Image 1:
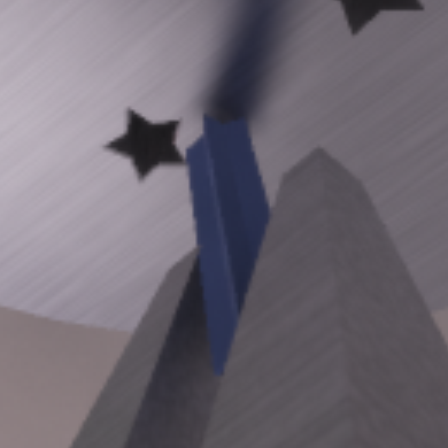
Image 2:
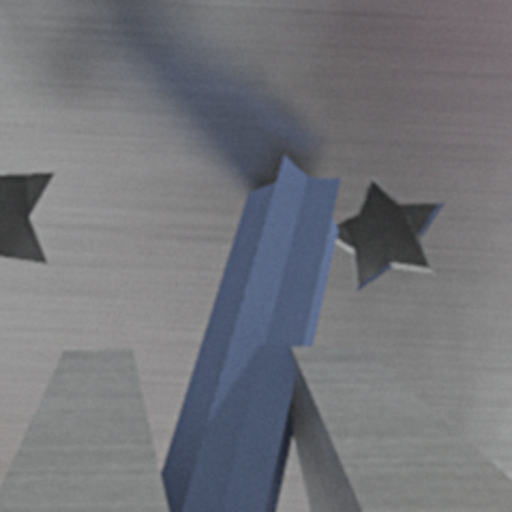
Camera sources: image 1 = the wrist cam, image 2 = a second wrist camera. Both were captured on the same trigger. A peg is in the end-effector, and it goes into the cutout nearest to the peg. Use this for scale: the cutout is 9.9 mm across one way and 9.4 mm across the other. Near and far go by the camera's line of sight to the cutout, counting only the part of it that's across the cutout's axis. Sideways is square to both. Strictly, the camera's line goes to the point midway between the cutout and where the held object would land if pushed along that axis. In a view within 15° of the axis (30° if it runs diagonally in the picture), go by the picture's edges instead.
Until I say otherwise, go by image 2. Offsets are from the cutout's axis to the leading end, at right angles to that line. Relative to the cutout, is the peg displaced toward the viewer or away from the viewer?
Toward the viewer
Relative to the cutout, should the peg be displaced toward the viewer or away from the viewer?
Away from the viewer
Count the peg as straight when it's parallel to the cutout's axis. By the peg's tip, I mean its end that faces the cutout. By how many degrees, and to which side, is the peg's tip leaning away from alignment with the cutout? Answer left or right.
17 degrees, right
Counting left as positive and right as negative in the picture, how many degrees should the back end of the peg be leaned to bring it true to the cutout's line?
-17°
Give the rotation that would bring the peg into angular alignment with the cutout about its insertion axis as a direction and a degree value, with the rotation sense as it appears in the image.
clockwise 4 deg
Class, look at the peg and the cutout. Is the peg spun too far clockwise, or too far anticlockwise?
anticlockwise
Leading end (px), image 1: x=220, y=142
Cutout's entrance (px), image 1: x=148, y=145
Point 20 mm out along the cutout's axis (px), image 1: x=123, y=256
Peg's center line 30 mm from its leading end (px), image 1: x=243, y=254
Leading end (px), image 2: x=298, y=198
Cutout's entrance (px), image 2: x=385, y=235
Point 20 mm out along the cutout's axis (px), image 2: x=441, y=361
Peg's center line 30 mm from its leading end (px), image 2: x=242, y=412
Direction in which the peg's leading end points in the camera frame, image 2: [0.29, -0.35, 0.89]
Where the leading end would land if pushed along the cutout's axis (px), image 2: x=294, y=186
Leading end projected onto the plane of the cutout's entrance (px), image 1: x=221, y=131
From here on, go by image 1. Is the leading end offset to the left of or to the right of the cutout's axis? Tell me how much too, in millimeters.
Right, 8 mm
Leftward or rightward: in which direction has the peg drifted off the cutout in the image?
Rightward
